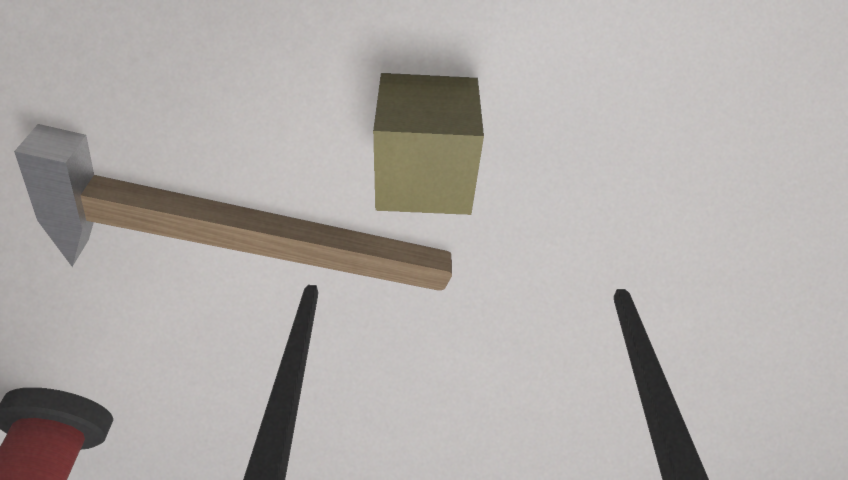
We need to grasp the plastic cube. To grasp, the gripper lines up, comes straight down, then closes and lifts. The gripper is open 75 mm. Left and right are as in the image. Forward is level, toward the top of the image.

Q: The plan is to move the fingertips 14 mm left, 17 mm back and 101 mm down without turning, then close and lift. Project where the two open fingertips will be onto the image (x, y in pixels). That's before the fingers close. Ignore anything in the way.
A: (327, 115) and (511, 117)

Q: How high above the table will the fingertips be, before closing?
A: 25 mm

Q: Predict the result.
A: It's held firmly, and lifts cleanly.

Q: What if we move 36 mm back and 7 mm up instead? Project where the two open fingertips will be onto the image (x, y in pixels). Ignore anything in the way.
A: (332, 380) and (587, 384)

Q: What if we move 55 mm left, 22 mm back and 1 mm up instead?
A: (134, 337) and (398, 341)
